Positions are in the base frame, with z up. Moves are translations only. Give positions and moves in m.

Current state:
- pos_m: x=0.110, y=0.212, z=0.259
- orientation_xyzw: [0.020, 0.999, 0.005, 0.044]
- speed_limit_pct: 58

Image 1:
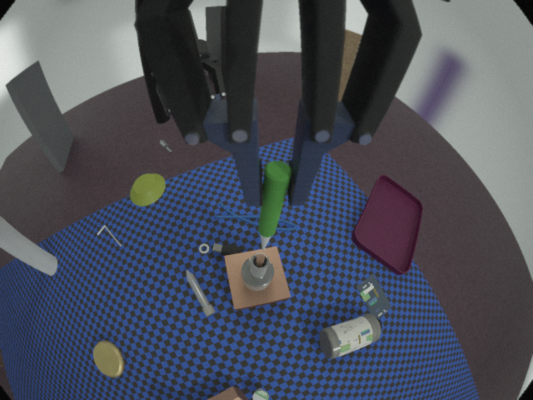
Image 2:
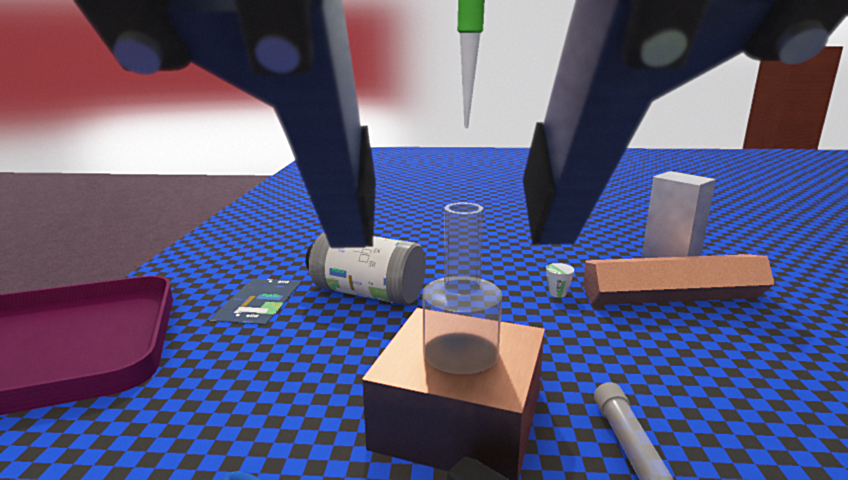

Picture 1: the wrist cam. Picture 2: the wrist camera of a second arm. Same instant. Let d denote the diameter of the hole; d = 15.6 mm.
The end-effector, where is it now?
x=0.110, y=0.212, z=0.259
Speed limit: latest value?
58%
